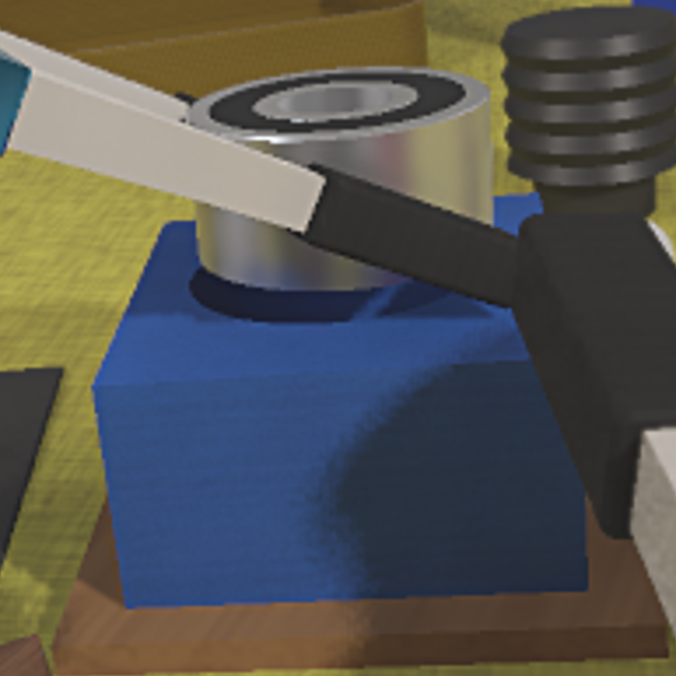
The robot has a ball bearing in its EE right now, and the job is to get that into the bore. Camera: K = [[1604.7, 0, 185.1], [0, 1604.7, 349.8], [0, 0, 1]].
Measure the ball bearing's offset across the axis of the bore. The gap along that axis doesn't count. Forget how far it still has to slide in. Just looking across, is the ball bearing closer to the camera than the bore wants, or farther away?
closer
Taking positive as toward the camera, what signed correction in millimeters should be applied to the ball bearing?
-2 mm
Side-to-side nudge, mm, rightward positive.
-2 mm
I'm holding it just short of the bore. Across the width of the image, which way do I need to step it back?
To the left.
